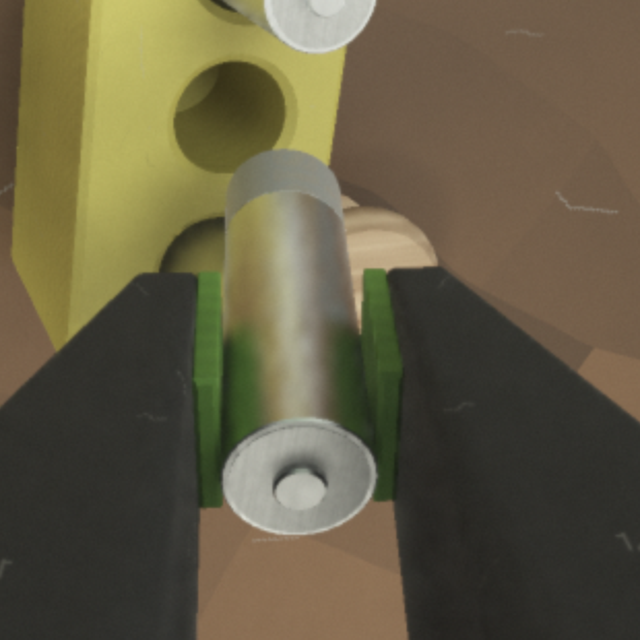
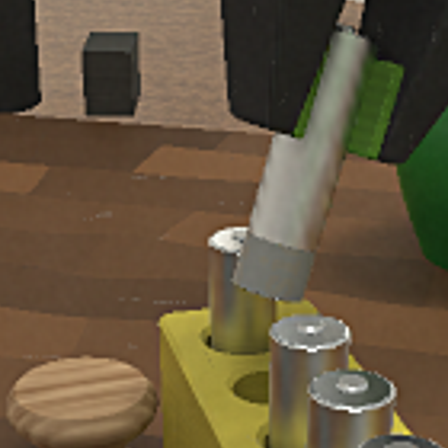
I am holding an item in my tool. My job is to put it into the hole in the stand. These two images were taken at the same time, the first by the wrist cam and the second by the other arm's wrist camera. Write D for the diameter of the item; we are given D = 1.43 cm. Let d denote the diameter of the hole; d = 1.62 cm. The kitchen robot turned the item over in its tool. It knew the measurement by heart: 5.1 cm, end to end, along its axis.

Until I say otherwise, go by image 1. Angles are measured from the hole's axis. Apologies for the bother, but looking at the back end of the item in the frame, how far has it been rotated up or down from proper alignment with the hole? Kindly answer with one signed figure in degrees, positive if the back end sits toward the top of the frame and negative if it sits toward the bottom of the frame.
-7°
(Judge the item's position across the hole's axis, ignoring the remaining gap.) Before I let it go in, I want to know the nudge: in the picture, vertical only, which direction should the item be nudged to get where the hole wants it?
Up
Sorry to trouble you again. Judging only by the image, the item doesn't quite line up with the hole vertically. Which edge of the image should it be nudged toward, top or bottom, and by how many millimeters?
Top, 4 mm
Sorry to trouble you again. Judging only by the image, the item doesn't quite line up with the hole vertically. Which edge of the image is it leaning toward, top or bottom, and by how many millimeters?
Bottom, 4 mm
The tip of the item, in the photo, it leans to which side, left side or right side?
right
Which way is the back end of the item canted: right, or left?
It's canted left.
